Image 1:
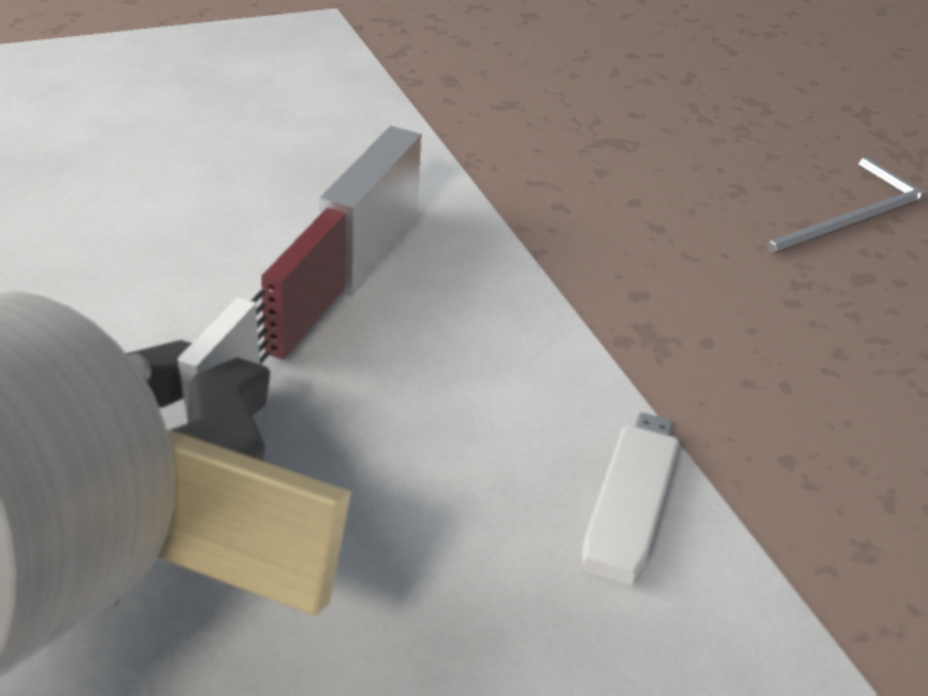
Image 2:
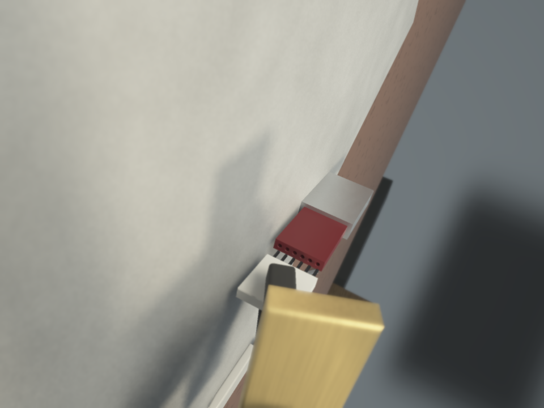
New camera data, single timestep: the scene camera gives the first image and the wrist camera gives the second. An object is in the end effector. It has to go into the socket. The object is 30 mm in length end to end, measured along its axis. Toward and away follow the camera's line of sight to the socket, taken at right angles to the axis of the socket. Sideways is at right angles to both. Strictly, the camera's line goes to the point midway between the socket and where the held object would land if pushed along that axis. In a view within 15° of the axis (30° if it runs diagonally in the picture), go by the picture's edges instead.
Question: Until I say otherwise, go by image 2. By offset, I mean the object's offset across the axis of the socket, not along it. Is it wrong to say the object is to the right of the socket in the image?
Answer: No

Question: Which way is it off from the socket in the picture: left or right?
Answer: Right

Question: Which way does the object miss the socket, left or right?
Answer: right
